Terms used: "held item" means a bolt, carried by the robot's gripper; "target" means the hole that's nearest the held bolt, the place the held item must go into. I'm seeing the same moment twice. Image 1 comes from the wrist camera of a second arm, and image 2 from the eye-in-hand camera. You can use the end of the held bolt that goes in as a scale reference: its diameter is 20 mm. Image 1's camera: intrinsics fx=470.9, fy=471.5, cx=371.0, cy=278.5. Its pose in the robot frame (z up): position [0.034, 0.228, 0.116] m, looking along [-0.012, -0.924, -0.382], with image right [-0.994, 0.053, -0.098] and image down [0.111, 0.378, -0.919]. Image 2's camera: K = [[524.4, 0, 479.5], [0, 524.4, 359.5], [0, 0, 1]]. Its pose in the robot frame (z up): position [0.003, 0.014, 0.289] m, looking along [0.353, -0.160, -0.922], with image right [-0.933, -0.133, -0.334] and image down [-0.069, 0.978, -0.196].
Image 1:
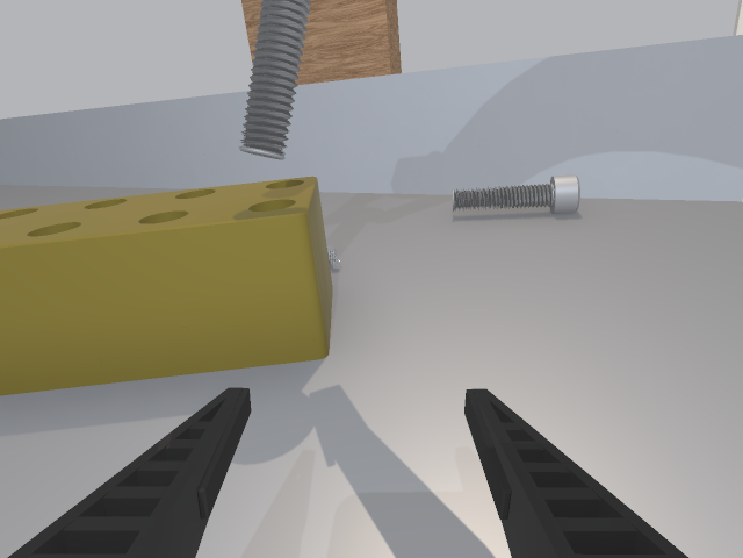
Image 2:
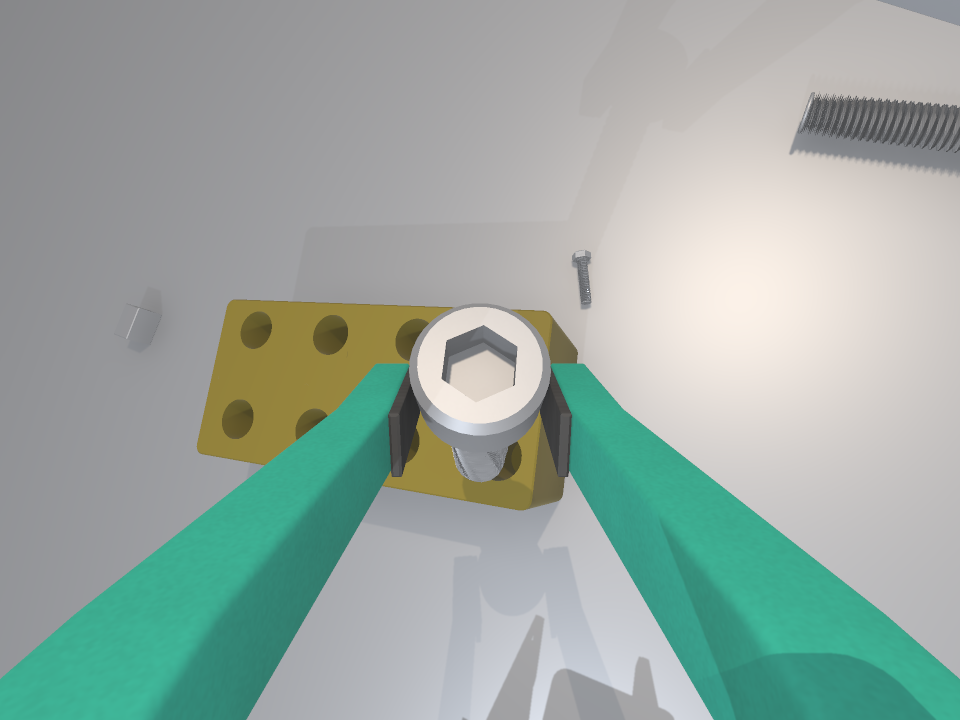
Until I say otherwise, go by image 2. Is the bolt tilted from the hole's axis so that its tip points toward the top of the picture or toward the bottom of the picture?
down

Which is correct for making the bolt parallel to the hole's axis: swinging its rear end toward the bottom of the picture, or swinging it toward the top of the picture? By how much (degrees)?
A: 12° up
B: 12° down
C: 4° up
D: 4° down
B

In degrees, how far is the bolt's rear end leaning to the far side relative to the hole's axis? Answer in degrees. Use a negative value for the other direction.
-19

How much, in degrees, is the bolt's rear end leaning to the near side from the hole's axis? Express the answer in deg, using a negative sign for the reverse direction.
19

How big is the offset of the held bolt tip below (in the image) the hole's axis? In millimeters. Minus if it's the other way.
1.3

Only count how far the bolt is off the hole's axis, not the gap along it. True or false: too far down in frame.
True
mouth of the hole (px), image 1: (272, 205)
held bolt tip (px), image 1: (262, 155)
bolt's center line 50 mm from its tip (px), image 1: (281, 32)
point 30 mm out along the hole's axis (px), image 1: (259, 136)
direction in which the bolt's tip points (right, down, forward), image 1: [-0.20, 0.97, 0.15]
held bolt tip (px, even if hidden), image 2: (479, 457)
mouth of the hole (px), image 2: (498, 455)
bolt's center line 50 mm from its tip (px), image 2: (479, 424)
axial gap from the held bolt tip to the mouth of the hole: 22.2 mm
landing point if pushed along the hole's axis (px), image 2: (497, 458)
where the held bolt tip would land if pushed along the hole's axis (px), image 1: (271, 206)
